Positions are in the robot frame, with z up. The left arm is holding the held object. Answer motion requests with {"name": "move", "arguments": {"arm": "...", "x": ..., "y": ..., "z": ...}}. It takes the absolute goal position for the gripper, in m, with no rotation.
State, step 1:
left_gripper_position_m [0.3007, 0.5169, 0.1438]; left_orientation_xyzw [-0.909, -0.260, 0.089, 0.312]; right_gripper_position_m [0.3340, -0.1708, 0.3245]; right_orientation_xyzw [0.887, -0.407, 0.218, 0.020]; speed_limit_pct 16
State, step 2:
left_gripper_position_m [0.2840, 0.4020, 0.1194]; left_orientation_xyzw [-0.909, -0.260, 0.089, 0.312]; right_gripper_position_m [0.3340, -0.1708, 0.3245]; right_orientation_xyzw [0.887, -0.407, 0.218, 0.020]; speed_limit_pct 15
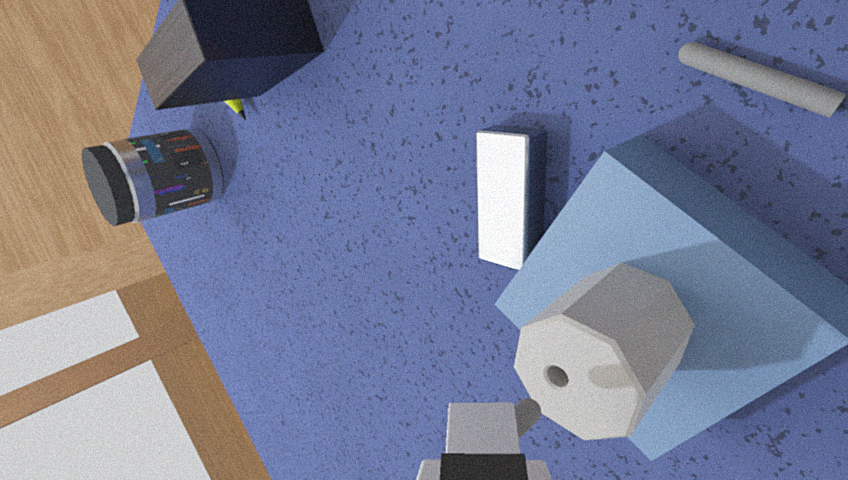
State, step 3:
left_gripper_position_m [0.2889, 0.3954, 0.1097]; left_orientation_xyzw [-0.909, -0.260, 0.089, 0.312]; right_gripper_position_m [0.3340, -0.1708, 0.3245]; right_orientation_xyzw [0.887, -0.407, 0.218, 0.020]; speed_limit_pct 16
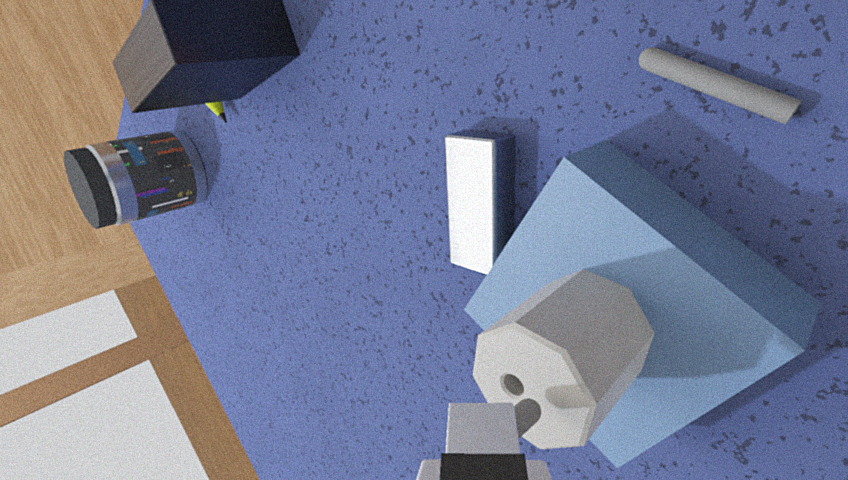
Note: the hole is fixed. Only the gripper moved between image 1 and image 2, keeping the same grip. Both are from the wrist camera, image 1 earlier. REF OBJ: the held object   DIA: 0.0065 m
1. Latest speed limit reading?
16%
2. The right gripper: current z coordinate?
0.3245
